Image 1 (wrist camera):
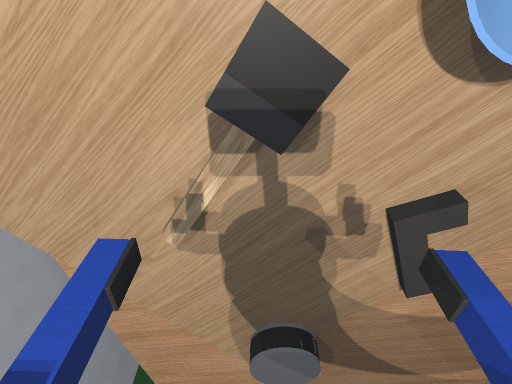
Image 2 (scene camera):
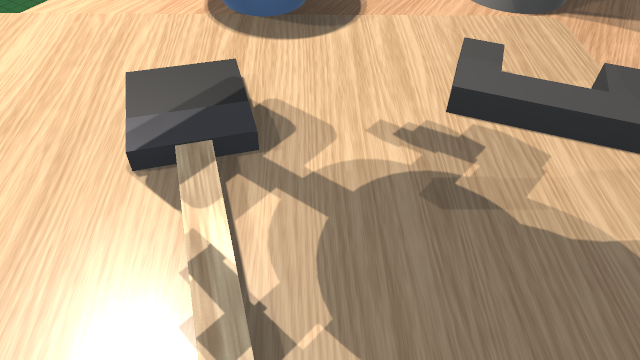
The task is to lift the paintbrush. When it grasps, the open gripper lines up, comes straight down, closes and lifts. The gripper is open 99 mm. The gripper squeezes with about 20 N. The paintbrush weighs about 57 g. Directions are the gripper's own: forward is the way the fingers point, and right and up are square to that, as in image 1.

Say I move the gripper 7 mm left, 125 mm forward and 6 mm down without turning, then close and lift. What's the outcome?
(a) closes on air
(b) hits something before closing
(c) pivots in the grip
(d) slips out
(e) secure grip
e

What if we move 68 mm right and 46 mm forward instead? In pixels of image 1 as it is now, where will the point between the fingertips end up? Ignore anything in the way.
[416, 188]

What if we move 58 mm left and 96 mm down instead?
[158, 377]
